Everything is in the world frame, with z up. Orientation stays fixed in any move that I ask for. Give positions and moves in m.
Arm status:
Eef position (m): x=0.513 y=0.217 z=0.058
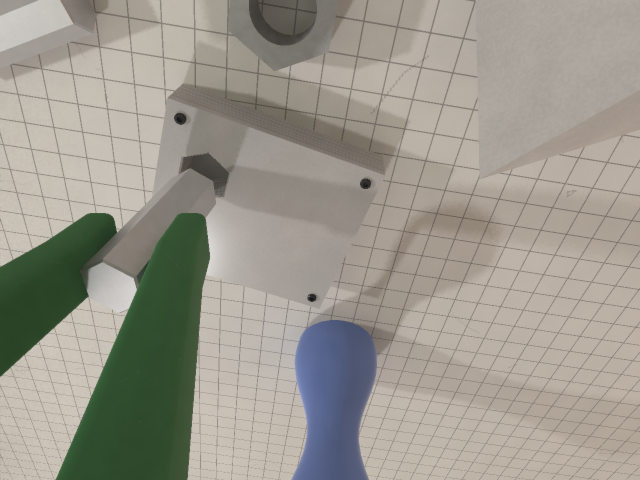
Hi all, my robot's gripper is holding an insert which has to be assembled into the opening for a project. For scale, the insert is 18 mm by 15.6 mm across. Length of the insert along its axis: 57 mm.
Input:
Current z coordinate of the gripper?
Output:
0.058
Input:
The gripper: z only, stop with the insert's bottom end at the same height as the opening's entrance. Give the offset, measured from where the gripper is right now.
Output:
x=0.000 y=0.000 z=-0.008
